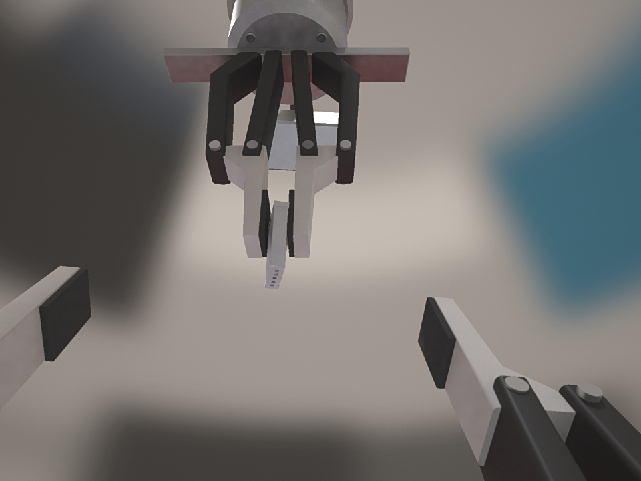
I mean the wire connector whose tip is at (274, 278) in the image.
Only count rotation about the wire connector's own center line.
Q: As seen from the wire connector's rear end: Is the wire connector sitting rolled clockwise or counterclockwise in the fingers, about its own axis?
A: Counterclockwise
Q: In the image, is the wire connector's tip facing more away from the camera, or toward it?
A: Toward
